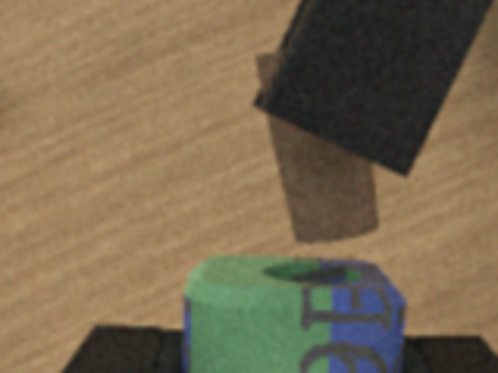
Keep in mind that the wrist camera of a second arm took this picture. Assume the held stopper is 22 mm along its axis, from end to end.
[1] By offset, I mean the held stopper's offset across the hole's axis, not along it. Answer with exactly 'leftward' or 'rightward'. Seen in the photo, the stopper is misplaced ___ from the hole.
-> rightward
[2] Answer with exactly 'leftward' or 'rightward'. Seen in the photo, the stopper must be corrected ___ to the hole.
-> leftward
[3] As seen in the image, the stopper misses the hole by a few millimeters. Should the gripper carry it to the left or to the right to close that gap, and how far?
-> To the left, 2.7 mm
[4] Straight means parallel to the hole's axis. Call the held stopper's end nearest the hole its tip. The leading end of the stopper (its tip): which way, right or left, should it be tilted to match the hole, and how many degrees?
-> Left, 12°
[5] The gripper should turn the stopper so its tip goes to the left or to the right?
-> So the tip goes to the left.
